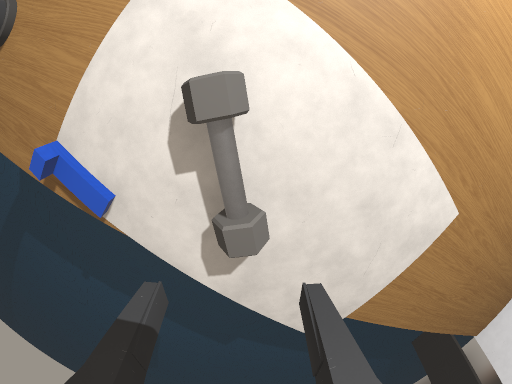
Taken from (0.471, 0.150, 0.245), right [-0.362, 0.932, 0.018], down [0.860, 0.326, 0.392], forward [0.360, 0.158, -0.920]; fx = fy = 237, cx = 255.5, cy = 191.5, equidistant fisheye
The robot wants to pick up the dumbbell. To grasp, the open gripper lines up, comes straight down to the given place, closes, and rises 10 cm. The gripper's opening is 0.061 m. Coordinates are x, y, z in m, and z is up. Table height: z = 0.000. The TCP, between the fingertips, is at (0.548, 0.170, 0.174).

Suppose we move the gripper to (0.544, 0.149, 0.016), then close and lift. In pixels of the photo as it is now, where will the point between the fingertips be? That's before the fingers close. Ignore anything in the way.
(224, 164)

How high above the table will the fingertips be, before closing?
0.016 m

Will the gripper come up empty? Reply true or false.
false

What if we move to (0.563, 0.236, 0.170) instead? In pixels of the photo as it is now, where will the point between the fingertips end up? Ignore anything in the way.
(334, 326)

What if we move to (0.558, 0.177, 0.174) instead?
(239, 311)

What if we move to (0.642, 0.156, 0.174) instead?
(173, 365)

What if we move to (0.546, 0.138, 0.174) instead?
(159, 269)

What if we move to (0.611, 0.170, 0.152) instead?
(205, 326)

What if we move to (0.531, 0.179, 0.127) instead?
(260, 216)

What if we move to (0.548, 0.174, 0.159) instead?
(240, 274)

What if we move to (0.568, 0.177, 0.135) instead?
(235, 270)
